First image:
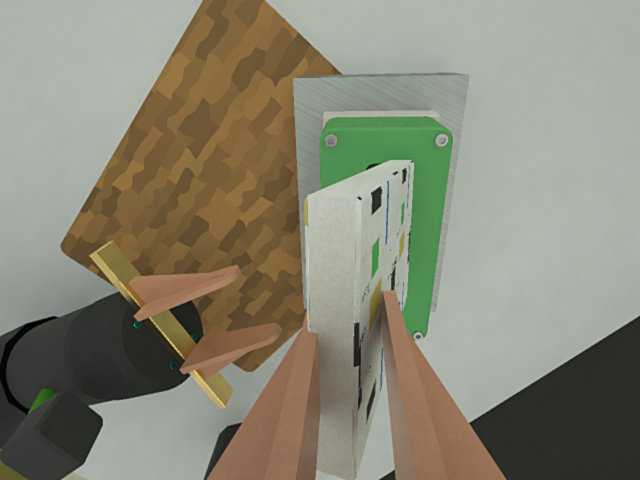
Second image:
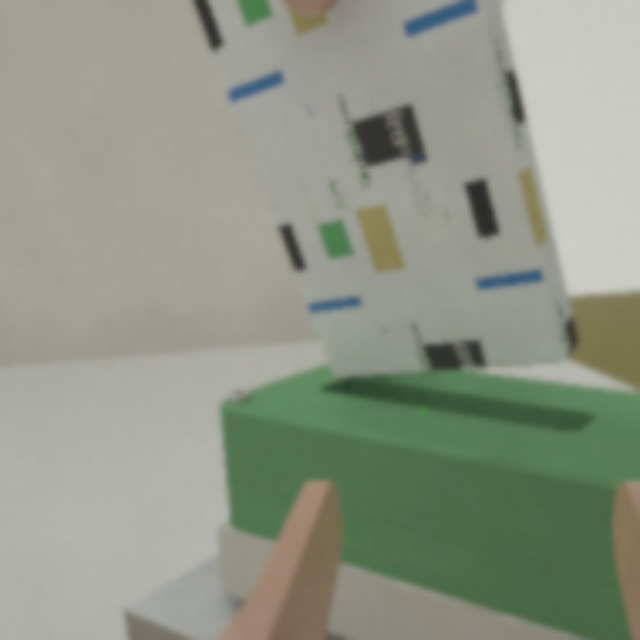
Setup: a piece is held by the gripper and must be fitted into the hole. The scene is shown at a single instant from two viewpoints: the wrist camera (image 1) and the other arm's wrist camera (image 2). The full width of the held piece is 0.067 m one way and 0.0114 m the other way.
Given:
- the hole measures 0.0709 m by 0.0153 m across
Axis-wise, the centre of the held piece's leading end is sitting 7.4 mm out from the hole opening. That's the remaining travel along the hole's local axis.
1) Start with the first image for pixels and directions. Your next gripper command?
Tilt the piece's back end 11° to the right and 14° away from the viewer, pivoting on its tip. Move the piece 9 mm to the left and 2 mm away from the viewer. Then slide it straight in.
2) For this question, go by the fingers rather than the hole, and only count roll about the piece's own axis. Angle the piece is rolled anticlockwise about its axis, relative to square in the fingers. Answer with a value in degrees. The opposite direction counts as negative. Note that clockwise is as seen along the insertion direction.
-1
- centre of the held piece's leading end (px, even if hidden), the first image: (398, 231)
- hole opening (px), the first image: (378, 233)
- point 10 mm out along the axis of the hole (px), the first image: (380, 242)
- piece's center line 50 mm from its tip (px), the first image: (379, 265)
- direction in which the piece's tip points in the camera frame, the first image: [0.32, -0.26, 0.91]
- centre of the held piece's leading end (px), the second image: (447, 362)
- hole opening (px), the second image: (447, 401)
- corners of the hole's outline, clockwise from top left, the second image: (313, 389), (348, 376), (600, 414), (577, 433)
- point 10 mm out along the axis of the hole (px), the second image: (447, 361)
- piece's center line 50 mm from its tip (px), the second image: (387, 166)
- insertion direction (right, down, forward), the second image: [0.02, 0.96, 0.27]
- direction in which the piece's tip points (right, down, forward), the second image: [0.29, 0.88, 0.37]
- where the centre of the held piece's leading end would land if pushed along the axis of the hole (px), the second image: (447, 390)
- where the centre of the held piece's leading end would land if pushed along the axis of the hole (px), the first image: (396, 225)
